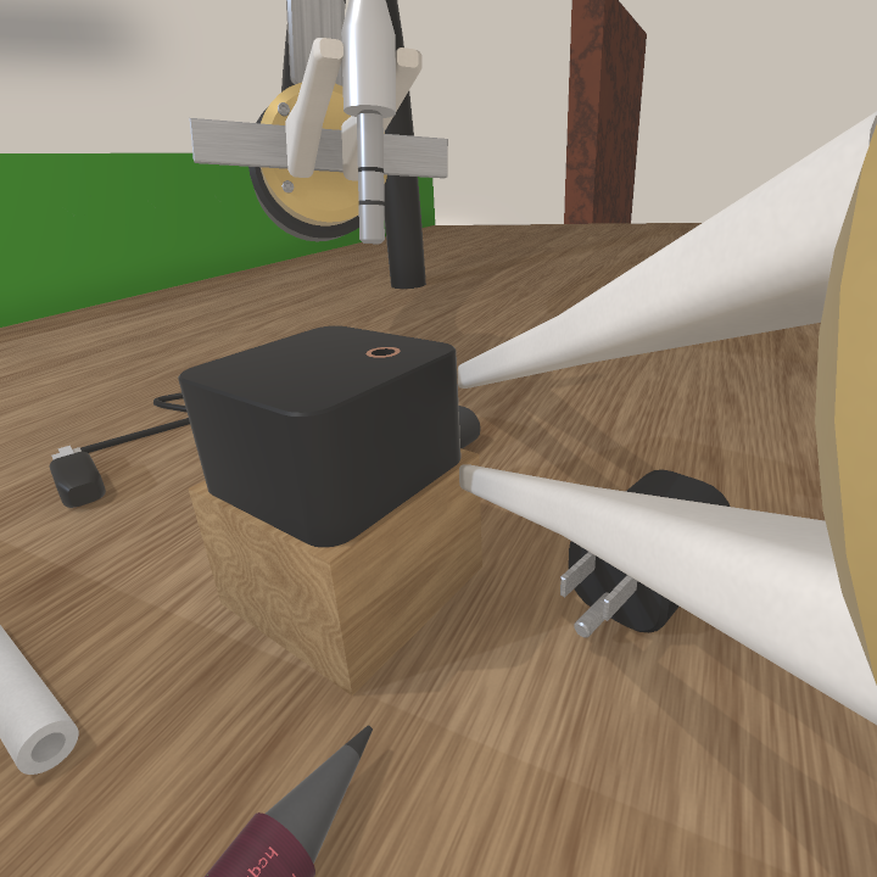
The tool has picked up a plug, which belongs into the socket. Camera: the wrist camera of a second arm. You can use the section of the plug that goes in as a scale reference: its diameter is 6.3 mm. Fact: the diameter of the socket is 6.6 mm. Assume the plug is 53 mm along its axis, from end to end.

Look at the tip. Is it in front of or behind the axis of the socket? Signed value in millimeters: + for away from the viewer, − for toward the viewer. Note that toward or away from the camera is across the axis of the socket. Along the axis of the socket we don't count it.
-0.1
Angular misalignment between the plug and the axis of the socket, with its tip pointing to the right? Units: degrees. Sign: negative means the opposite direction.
-5
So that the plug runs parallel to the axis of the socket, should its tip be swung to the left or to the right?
Right
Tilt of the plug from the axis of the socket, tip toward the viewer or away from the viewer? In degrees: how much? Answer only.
8° toward
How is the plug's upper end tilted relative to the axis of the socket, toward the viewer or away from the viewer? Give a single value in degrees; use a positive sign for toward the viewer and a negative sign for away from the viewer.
-8
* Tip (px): (372, 243)
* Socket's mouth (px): (383, 352)
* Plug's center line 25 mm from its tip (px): (370, 135)
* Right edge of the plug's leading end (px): (380, 243)
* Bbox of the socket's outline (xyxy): [371, 348, 395, 355]
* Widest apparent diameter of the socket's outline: 24 px
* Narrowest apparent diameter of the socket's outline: 7 px
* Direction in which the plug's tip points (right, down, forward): [-0.02, 0.96, 0.27]
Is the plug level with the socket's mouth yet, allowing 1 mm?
No
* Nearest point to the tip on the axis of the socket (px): (372, 243)
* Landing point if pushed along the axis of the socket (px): (383, 352)
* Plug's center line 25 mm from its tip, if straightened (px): (360, 133)
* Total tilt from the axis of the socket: 10°
